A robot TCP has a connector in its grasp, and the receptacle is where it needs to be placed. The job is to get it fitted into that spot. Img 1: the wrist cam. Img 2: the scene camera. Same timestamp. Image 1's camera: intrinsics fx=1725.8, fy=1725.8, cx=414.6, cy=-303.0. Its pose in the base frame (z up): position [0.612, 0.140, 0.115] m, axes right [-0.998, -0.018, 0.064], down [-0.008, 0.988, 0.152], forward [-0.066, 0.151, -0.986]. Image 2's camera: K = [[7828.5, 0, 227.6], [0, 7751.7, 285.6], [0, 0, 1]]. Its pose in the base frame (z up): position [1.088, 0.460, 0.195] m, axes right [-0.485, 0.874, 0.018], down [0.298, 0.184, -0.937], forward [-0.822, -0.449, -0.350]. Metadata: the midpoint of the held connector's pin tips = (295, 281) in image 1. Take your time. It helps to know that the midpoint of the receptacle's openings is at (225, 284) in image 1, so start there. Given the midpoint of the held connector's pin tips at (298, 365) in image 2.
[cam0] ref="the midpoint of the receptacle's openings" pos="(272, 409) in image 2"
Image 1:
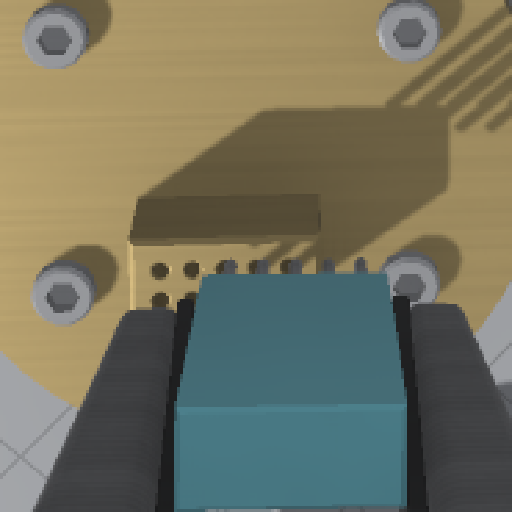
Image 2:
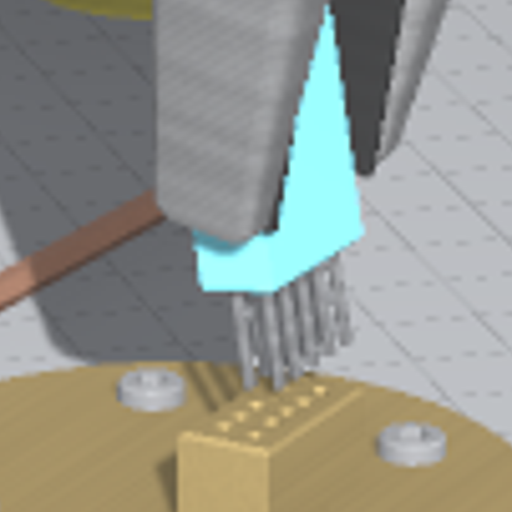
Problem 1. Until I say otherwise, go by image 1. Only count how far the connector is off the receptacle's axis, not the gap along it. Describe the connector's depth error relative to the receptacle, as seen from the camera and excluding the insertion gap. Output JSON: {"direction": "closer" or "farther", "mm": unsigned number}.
{"direction": "closer", "mm": 1.2}
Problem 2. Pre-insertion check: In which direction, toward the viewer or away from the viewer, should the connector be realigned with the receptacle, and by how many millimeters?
Away from the viewer, 1.2 mm
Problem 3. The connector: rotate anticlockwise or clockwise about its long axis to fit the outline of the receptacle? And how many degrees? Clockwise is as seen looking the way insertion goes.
1° anticlockwise
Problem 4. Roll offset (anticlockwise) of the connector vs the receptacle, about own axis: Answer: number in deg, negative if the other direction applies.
-1
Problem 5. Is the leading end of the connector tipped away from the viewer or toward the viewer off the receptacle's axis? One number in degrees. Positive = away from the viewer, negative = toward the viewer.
+10
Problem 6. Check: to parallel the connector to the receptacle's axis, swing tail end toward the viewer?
No
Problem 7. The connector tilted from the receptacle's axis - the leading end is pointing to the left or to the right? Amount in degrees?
1° right
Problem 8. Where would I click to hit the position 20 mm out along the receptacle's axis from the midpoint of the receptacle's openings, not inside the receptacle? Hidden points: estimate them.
(212, 427)
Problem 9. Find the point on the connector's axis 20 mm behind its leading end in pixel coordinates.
(293, 373)
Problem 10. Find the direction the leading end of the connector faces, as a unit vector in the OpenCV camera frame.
[-0.06, 0.03, 1.00]
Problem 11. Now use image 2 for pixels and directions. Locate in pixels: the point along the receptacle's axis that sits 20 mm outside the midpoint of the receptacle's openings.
(278, 154)
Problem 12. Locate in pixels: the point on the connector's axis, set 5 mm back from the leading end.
(289, 301)
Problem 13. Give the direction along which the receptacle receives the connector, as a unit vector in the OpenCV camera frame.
[-0.02, 0.94, 0.35]
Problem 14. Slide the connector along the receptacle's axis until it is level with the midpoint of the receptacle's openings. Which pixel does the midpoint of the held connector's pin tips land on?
(298, 383)
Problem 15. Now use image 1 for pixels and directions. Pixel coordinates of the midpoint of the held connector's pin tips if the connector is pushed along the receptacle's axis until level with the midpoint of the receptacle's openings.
(295, 272)
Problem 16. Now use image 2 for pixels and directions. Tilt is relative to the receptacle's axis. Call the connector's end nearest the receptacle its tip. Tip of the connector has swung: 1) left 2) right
2
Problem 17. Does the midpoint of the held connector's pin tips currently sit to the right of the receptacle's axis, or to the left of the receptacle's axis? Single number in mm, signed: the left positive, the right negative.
-1.8
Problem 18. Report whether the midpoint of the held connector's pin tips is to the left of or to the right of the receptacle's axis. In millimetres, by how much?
1.8 mm right
